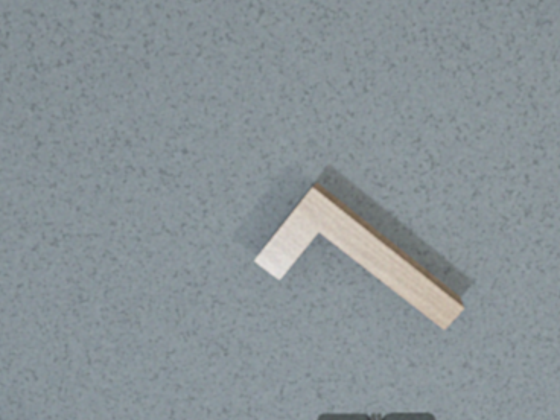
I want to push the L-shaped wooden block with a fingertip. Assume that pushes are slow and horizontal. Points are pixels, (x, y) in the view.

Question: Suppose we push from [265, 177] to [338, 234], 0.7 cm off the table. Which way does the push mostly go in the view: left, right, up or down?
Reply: right

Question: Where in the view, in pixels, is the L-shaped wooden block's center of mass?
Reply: [358, 253]

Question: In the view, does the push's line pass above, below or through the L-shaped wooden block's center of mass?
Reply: Through it

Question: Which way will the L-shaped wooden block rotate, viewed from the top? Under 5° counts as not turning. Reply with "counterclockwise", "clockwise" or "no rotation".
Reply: no rotation
